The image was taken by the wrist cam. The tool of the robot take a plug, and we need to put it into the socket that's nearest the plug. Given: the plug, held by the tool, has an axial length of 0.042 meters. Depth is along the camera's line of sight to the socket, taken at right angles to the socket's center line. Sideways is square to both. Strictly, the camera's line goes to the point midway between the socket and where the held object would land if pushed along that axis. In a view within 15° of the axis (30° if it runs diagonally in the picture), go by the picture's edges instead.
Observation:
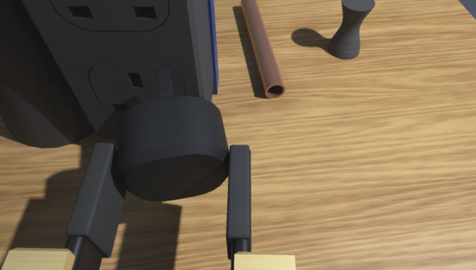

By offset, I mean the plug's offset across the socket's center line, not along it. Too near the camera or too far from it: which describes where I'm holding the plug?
Too near the camera.

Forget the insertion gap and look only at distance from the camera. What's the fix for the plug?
Move it away from the camera.

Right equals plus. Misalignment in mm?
11 mm

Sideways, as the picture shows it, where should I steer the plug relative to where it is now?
Further left

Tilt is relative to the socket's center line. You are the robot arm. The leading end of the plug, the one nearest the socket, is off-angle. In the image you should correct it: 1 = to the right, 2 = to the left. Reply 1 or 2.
1

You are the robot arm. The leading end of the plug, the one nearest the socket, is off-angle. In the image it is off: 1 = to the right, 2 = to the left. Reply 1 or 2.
2
